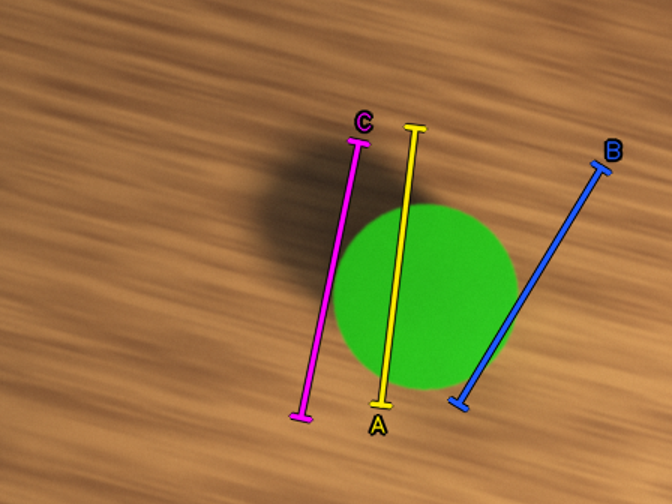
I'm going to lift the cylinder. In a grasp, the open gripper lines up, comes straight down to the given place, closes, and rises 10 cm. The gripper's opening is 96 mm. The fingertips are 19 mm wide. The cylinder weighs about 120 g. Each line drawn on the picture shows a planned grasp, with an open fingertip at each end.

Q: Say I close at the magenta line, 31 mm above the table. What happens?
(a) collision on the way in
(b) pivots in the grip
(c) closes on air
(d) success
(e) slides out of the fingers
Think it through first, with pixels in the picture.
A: Open fingertips: (300, 417) and (358, 142)
Way in: clear.
The fingers overlap it by 17 mm from their tips.
They meet a corner or a slope.
That's too steep for friction to hold.
Answer: e
